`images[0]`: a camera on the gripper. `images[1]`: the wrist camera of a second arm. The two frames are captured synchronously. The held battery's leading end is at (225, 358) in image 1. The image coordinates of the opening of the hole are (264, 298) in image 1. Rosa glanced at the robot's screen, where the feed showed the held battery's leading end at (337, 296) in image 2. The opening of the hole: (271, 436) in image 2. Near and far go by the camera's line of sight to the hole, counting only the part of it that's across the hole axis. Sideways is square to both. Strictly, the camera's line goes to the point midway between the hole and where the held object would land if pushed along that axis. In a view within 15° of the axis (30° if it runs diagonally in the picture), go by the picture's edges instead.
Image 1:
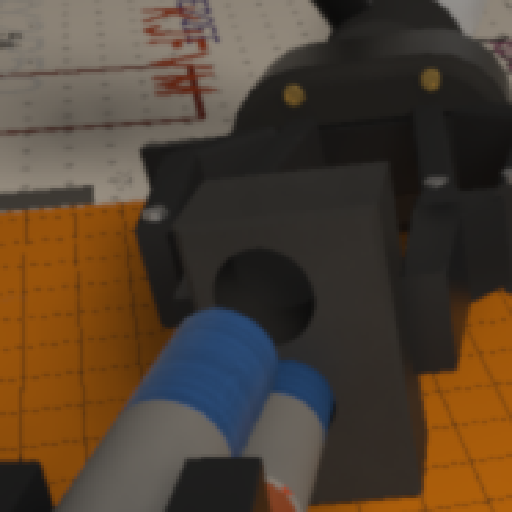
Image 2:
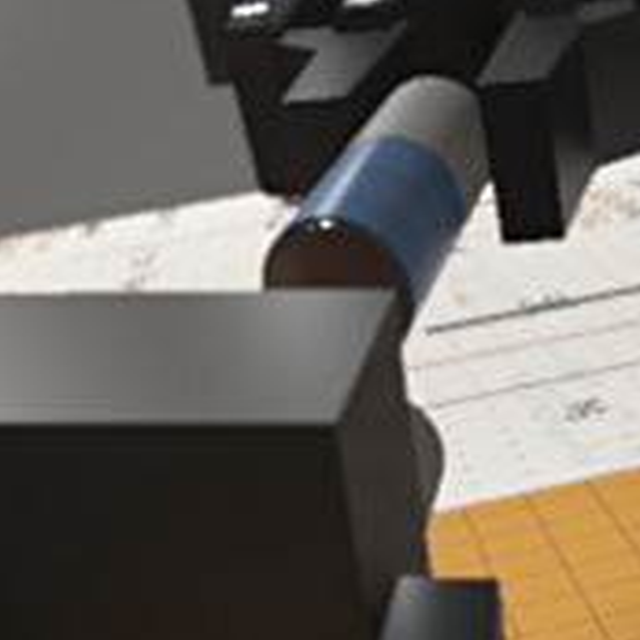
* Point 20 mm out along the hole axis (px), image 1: (240, 353)
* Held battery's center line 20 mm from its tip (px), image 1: (185, 431)
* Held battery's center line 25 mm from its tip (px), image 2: (394, 209)
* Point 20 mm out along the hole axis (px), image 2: (323, 339)
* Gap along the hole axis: 26 mm
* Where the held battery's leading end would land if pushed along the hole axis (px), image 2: (273, 414)
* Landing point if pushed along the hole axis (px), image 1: (258, 287)

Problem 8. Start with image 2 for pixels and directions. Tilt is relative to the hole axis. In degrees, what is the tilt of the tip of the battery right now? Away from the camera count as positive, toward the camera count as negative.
+1.7°

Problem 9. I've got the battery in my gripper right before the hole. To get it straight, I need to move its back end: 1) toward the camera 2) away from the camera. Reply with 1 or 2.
2

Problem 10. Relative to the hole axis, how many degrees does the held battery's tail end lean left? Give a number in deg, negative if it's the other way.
-2.1

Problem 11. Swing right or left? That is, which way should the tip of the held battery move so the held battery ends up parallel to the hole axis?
Right

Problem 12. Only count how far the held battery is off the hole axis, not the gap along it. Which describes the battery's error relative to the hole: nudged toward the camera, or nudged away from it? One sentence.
It's nudged toward the camera.

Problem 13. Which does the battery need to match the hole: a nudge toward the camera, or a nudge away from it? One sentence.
It needs a nudge away from the camera.
